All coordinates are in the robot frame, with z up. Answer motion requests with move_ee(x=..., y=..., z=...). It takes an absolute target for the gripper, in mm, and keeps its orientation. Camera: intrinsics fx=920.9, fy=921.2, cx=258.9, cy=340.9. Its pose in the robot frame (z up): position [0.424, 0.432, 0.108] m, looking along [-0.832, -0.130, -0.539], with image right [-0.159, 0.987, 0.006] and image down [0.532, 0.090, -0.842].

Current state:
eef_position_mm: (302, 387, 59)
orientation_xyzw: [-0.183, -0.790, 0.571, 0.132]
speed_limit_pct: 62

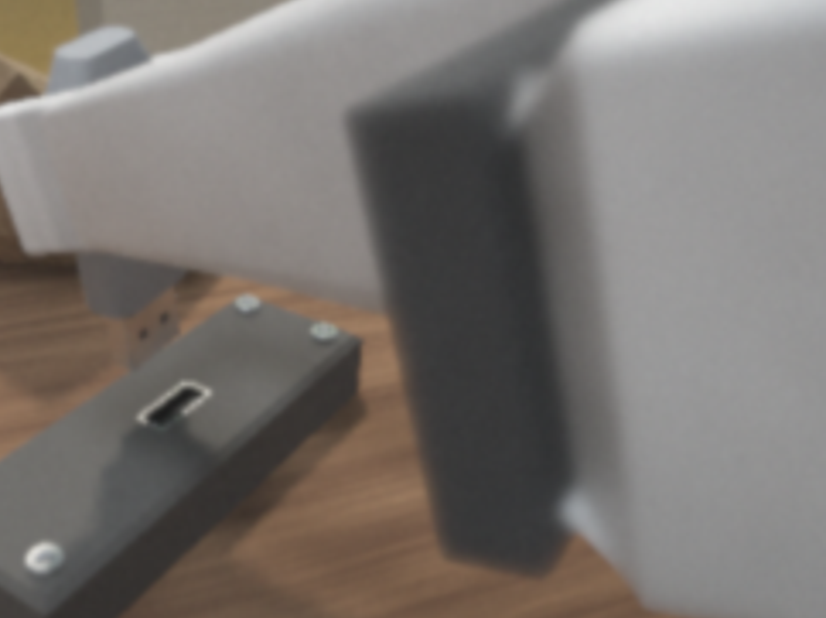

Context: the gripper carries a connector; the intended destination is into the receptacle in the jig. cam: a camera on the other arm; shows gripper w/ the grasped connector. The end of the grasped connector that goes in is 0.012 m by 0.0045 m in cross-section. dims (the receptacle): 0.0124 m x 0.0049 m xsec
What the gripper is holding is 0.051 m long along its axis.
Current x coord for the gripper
302 mm
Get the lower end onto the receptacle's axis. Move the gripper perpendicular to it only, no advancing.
move_ee(x=302, y=391, z=59)
